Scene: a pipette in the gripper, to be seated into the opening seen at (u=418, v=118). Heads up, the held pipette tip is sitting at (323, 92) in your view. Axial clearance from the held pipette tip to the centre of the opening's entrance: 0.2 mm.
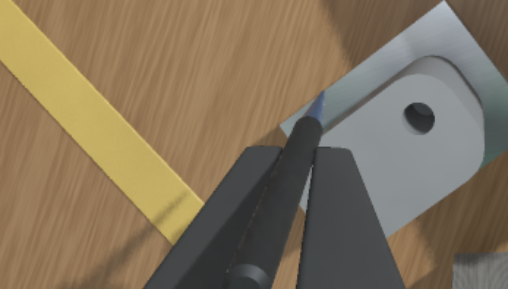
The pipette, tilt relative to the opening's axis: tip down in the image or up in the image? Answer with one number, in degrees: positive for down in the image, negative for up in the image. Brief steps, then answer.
Tip at (323, 92)
50 mm back along its center line: (286, 185)
If it were straight, that would be at (249, 142)
The difference has a component of 43.6 px down in the image
At about 5.94 px/mm, that's 43.6 / 5.94 = 7.3 mm
Its back end leans asin(7.3 / 50) = 8° that way, so its tip points up in the image
Final answer: -8
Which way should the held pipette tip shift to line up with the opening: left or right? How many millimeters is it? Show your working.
Tip at (323, 92), opening at (418, 118)
Gap along the axis ≈ 0.2 mm
Pushed straight in, it lands at (323, 92)
Its miss has a component of 94.9 px left
Scale that way ≈ 4.02 px/mm
Offset = 94.9 / 4.02 = 23.6 mm
Final answer: 23.6 mm right
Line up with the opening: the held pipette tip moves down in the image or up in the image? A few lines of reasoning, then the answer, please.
Tip at (323, 92), opening at (418, 118)
Gap along the axis ≈ 0.2 mm
Pushed straight in, it lands at (323, 92)
Its miss has a component of 24.0 px up in the image
Scale that way ≈ 4.08 px/mm
Offset = 24.0 / 4.08 = 5.9 mm
Final answer: Down
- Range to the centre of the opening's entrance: 15.4 cm
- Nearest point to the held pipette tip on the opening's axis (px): (418, 119)
